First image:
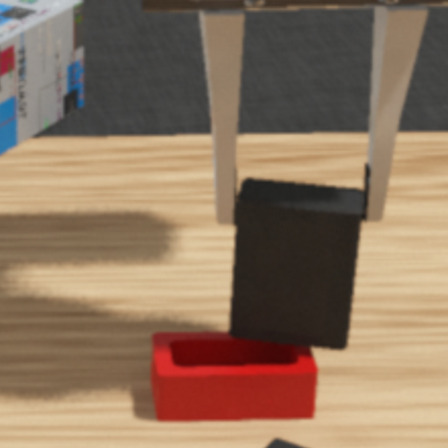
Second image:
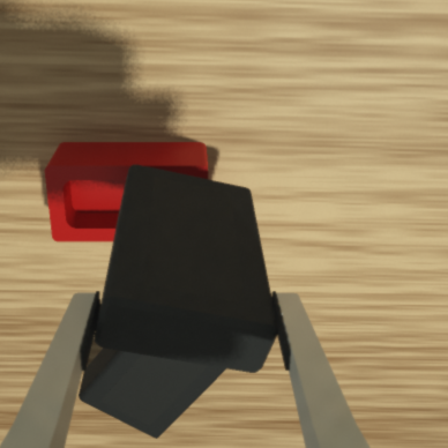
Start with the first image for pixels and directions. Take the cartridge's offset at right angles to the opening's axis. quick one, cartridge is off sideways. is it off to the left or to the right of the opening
to the right
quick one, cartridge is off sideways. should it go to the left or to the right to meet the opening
to the left
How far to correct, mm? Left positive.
15.6 mm
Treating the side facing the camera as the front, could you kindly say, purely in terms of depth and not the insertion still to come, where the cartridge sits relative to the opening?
Behind it
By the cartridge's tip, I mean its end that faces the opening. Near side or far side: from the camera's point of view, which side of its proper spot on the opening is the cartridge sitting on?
Far side
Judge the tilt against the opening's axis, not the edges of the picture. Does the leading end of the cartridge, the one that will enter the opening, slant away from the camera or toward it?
away
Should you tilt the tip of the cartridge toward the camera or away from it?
toward
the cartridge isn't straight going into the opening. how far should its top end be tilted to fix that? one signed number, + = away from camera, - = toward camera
+5°
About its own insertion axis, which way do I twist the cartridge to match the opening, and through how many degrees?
Counterclockwise, through 14 degrees.
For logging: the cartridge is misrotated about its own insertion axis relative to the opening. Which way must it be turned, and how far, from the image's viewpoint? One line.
counterclockwise 14 degrees
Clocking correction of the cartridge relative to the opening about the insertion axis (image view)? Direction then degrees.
CCW 14 deg
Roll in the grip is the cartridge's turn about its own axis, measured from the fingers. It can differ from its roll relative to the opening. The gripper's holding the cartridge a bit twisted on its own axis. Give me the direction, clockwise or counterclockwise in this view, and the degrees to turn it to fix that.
Counterclockwise, 14°
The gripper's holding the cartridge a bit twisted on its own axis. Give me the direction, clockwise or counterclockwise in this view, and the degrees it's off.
Clockwise, 14°
